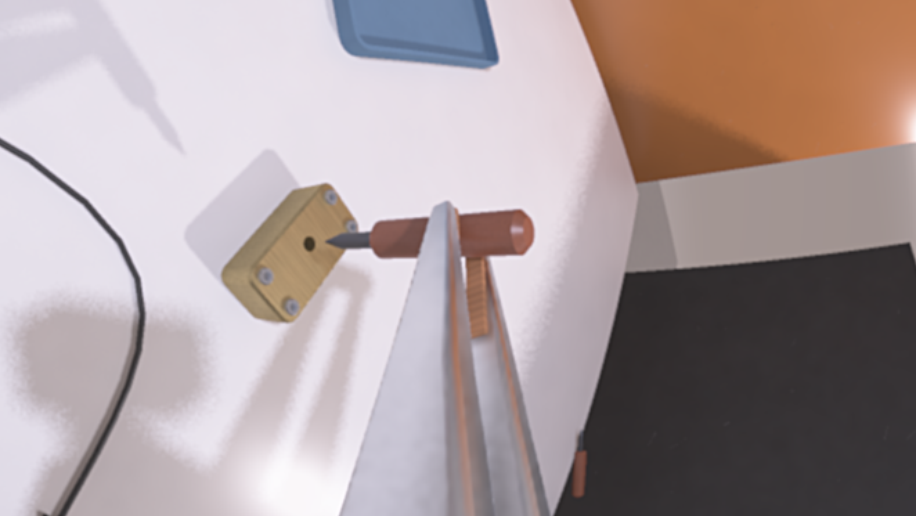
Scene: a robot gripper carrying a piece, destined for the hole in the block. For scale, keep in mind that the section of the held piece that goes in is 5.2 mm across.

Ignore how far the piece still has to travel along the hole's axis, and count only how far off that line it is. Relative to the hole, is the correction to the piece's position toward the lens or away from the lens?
Away from the lens

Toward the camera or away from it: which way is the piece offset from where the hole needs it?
Toward

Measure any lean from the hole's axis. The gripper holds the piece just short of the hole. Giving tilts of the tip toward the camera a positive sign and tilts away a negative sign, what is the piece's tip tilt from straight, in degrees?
+3°

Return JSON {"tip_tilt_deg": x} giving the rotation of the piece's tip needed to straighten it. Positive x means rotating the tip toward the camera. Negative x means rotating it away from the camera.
{"tip_tilt_deg": -3}

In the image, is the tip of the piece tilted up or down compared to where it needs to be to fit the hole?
up
